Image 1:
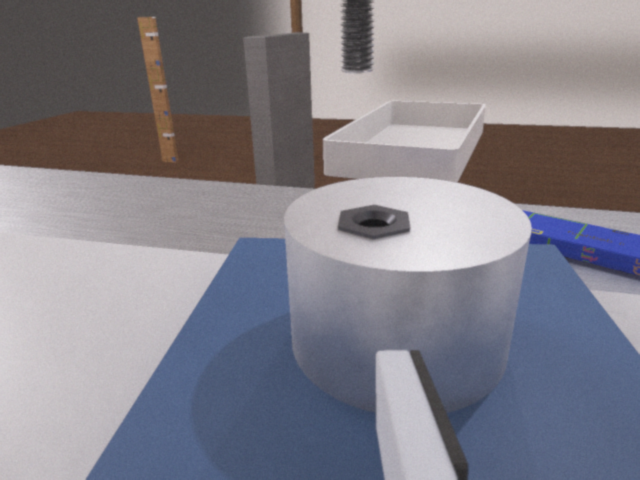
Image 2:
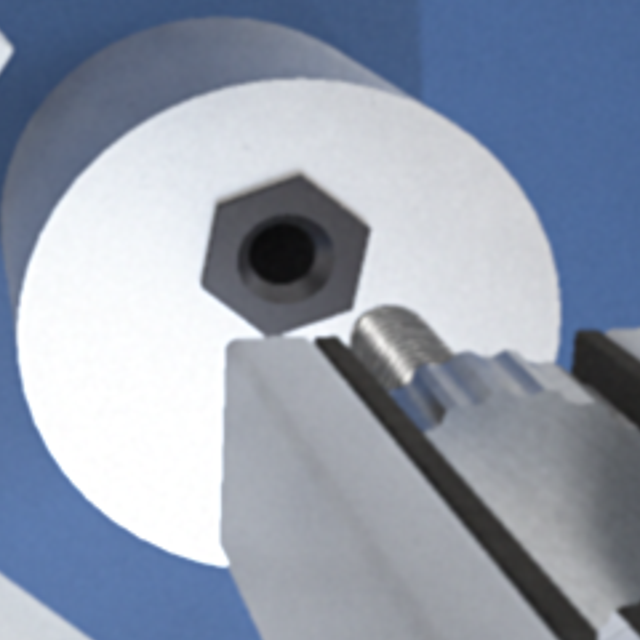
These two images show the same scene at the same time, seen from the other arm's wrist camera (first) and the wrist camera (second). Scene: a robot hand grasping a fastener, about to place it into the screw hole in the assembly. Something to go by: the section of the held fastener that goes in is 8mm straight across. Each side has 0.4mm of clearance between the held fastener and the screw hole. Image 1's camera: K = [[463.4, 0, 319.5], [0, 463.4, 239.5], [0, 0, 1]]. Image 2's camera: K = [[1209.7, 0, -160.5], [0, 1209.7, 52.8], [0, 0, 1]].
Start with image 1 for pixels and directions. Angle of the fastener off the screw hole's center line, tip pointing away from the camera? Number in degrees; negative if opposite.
5

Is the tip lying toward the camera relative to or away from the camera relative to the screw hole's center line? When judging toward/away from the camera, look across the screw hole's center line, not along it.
Toward

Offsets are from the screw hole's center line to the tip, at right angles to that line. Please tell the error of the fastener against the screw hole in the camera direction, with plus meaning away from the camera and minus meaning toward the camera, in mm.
-5.9 mm

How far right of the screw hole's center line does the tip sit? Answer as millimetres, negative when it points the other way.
-4.8

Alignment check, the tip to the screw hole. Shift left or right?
Right
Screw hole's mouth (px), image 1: [374, 218]
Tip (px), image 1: [357, 70]
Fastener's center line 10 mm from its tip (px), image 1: [357, 23]
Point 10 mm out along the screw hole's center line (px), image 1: [374, 184]
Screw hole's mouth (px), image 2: [286, 259]
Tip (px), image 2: [388, 341]
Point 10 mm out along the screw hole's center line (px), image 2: [309, 290]
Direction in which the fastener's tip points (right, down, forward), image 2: [0.14, -0.15, 0.98]
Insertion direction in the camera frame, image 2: [0.08, -0.21, 0.98]
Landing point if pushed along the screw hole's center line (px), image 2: [274, 205]
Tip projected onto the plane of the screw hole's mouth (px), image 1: [356, 227]

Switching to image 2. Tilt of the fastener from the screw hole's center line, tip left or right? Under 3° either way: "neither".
Right

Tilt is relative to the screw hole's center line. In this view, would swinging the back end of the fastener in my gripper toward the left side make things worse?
Yes
